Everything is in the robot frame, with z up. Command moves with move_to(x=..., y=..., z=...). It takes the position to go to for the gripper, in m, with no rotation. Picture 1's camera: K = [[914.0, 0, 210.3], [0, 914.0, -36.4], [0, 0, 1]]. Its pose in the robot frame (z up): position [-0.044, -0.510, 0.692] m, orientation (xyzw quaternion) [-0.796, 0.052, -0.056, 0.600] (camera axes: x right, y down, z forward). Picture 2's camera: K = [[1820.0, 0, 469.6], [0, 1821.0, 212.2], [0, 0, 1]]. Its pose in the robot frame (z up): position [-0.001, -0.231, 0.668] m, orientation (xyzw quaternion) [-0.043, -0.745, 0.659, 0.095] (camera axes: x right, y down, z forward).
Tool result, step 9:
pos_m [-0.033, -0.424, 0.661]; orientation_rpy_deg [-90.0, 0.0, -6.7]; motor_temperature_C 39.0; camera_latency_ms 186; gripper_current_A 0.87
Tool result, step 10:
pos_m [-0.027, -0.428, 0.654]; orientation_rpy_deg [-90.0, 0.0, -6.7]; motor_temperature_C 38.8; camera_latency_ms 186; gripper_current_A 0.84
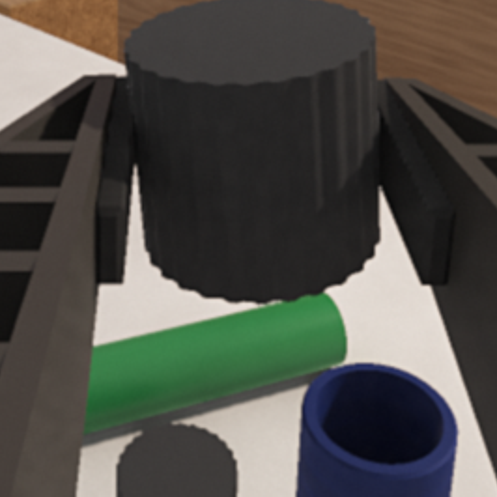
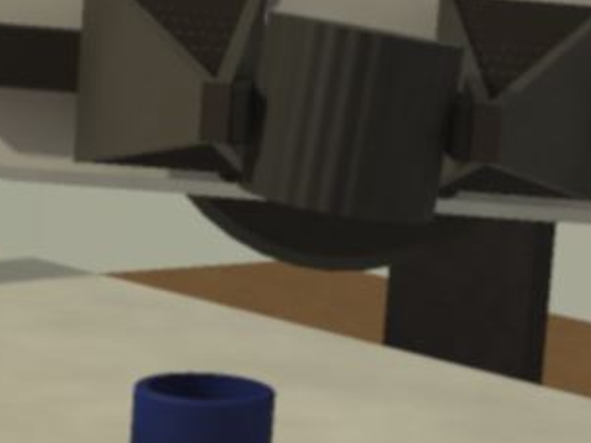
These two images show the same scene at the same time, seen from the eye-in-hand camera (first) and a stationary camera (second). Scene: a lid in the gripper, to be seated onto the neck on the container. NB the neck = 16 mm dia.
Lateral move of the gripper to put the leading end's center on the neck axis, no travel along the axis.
move_to(x=-0.014, y=-0.429, z=0.654)
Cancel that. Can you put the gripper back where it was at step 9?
move_to(x=-0.033, y=-0.424, z=0.661)
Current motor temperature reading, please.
38.8 C
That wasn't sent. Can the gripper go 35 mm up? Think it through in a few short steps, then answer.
Now at [-0.027, -0.428, 0.654]
Move by [0.000, 0.000, 0.035]
x: -0.027 + 0.000 = -0.027
y: -0.428 + 0.000 = -0.428
z: 0.654 + 0.035 = 0.689
Answer: move_to(x=-0.027, y=-0.428, z=0.689)
